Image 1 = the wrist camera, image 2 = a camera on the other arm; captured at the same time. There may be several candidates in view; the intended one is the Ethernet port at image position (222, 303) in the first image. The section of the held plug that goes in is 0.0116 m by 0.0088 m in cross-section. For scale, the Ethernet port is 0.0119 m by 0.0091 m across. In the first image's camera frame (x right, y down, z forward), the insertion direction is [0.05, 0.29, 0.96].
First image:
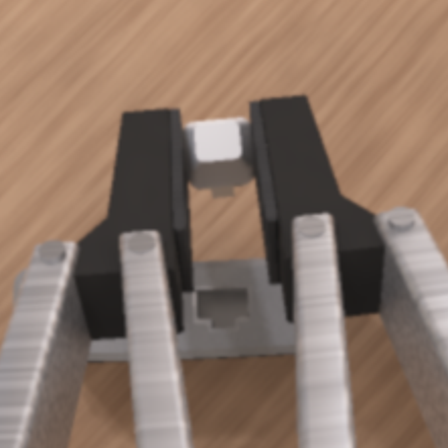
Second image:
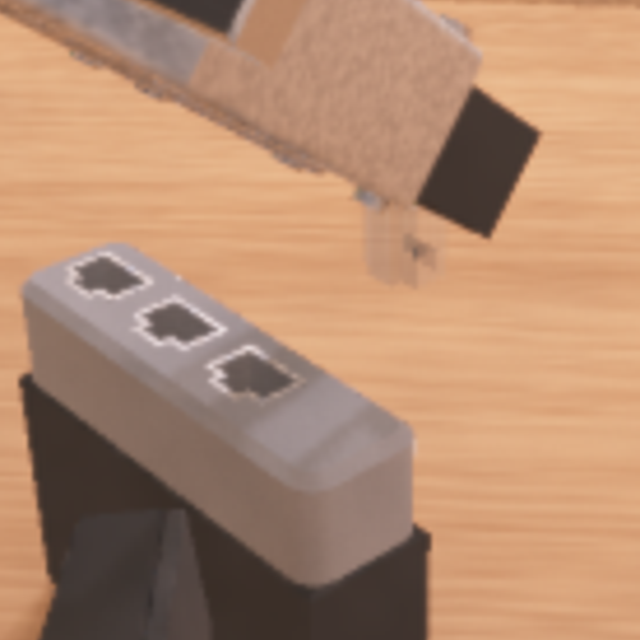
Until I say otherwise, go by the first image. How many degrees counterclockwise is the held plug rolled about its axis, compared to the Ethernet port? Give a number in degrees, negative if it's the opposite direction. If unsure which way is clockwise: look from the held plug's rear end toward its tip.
3

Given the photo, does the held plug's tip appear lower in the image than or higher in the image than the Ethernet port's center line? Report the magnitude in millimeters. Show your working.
Tip at x=221, y=174, Ethernet port at x=222, y=303
Gap along the axis ≈ 7.4 mm
Pushed straight in, it lands at x=222, y=180
Its miss has a component of 123.8 px up in the image
Scale that way ≈ 4.24 px/mm
Offset = 123.8 / 4.24 = 29.2 mm
So: Higher, 29.2 mm
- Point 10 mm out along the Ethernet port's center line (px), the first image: x=221, y=301
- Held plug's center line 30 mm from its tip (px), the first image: x=217, y=143
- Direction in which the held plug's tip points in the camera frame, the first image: [0.05, 0.29, 0.95]
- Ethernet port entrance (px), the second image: x=256, y=374
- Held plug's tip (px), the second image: x=404, y=270
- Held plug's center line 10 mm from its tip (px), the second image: x=405, y=213
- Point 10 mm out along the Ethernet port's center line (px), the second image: x=253, y=317
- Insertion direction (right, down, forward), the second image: [-0.02, 0.81, 0.59]
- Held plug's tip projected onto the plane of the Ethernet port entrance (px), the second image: x=404, y=310
